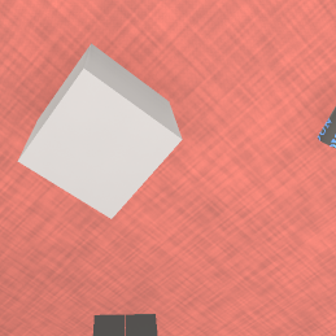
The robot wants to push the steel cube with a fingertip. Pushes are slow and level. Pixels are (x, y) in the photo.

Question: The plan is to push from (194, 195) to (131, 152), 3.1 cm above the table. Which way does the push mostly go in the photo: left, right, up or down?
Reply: left

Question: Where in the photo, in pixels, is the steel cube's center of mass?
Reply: (101, 128)

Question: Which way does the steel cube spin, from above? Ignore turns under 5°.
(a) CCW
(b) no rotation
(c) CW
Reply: b
